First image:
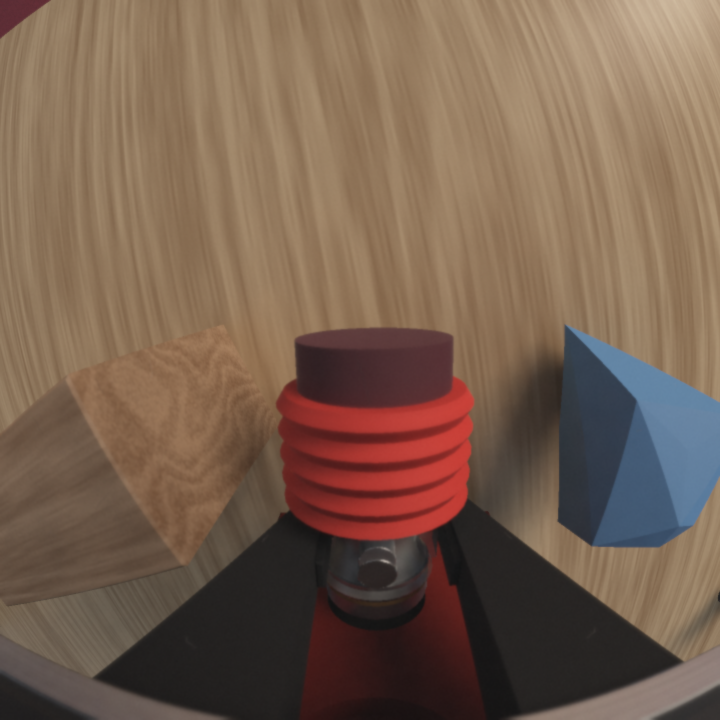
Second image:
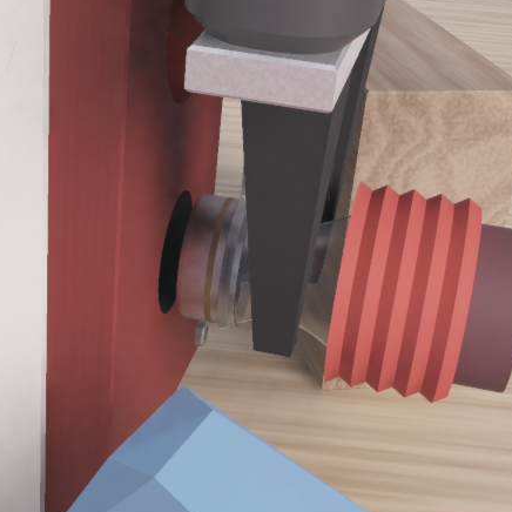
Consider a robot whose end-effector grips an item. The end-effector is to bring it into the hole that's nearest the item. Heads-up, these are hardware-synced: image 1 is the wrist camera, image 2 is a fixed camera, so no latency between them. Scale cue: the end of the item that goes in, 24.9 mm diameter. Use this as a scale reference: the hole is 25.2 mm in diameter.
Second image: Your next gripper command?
It's lined up and straight, so slide it straight in.
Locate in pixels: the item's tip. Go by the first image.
x=376, y=586
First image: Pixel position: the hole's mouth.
x=376, y=595
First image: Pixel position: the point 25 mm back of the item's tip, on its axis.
x=376, y=506
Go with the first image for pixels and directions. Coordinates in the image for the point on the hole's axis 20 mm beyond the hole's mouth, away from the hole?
x=377, y=535
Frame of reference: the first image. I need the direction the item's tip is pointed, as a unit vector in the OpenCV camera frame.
[0.02, 0.98, 0.19]
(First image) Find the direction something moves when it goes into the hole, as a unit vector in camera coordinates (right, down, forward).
[0.01, 0.98, 0.19]
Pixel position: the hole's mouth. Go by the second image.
x=176, y=252
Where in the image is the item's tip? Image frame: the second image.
x=192, y=254
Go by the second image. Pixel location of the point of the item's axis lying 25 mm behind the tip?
x=316, y=276
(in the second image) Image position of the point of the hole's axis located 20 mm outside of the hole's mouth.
x=274, y=270
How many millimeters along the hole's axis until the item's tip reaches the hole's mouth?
3.3 mm
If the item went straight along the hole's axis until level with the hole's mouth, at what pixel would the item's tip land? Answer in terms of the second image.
x=176, y=251
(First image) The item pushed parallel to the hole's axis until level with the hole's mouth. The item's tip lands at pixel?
x=376, y=595
